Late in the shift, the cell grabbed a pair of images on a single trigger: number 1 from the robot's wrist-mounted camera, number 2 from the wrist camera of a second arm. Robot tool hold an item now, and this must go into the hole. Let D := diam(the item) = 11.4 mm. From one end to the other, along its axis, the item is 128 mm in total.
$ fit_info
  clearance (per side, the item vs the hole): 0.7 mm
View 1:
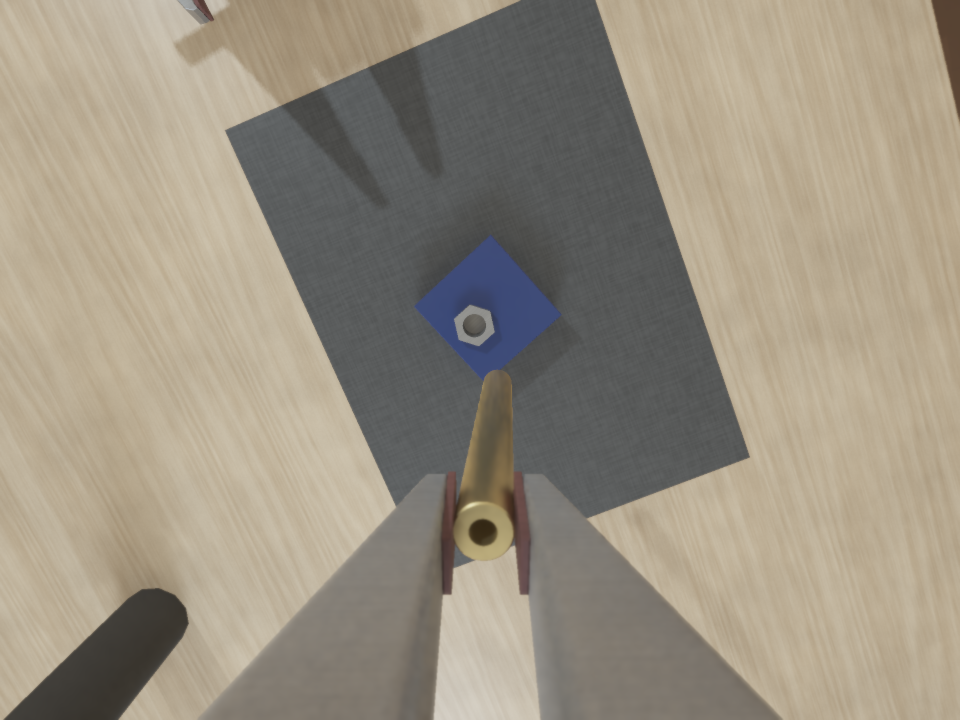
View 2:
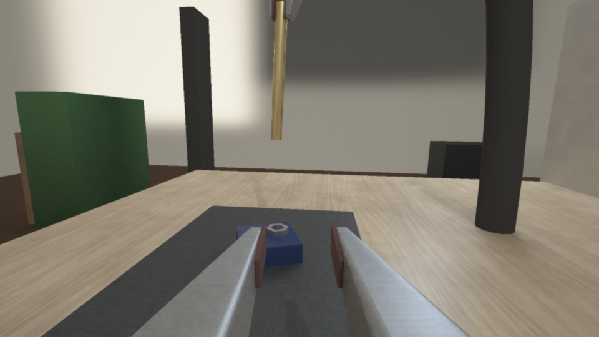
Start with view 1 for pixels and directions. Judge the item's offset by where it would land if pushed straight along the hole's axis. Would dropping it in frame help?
No
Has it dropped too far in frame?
Yes
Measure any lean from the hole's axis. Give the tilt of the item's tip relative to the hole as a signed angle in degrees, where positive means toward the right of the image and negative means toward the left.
+3°
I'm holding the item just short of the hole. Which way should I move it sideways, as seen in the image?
Left.
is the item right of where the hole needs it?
yes
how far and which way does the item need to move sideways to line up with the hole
10.1 mm left
